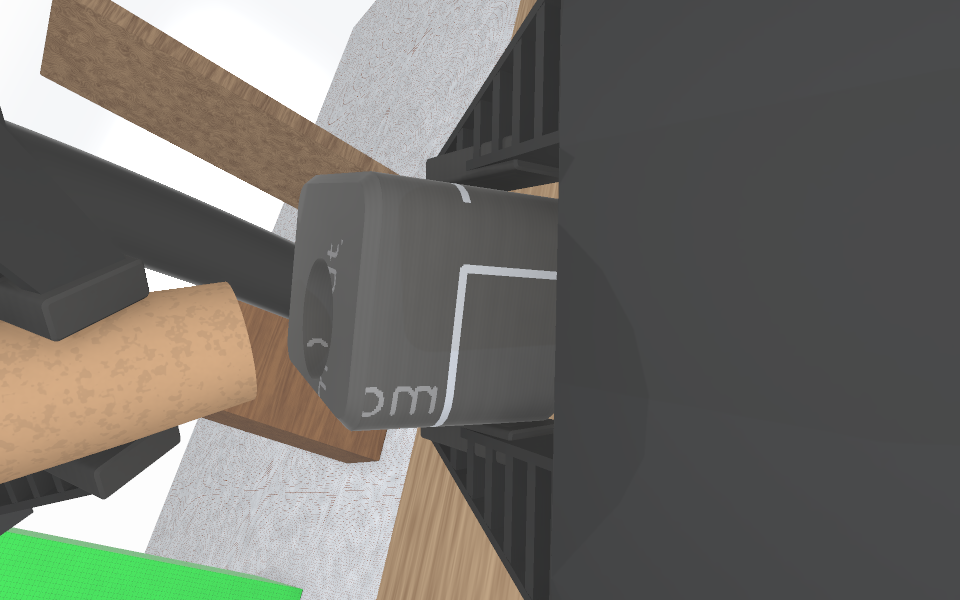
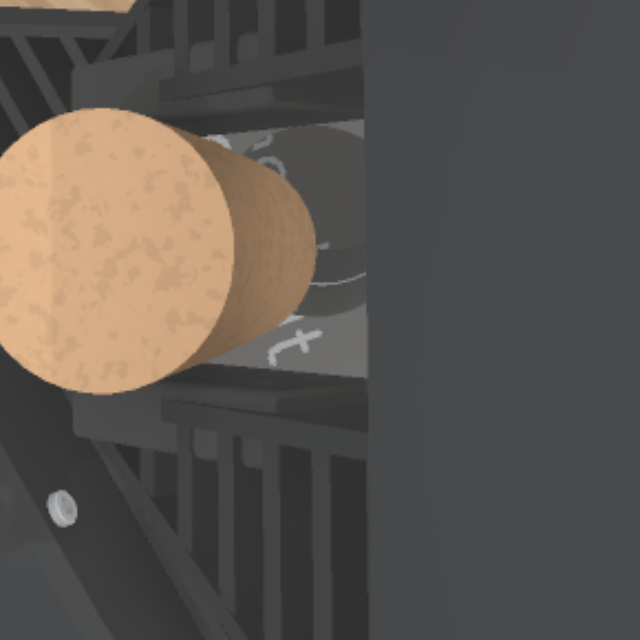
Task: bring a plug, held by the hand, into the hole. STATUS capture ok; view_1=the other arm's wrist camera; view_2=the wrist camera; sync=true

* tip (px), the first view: [239, 340]
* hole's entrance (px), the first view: [316, 318]
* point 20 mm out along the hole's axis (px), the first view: [199, 314]
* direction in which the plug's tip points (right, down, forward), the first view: [0.84, -0.21, 0.50]
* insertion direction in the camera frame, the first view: [0.88, 0.05, 0.47]
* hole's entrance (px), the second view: [312, 222]
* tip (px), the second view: [225, 249]
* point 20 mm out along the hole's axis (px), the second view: [300, 259]
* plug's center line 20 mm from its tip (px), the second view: [165, 249]
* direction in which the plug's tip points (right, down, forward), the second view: [0.32, 0.04, 0.95]
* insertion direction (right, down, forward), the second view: [0.16, -0.17, 0.97]
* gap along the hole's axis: 14.4 mm
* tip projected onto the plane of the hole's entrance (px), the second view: [240, 223]
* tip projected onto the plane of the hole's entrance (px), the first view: [325, 342]
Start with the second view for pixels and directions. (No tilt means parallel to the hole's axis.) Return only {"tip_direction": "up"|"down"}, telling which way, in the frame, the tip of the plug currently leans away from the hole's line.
{"tip_direction": "down"}
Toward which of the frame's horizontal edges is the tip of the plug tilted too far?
Toward the bottom edge
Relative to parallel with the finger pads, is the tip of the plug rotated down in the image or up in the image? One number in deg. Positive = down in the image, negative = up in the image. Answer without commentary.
0
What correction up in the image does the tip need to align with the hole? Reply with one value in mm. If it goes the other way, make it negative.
0.4
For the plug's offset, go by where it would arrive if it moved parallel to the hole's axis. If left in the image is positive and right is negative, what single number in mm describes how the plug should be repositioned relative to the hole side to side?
-8.4 mm
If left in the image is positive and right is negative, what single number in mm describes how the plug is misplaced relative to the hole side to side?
+8.4 mm
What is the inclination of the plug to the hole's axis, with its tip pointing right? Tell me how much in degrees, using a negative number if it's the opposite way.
9
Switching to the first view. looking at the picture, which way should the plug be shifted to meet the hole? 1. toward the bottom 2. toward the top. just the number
2
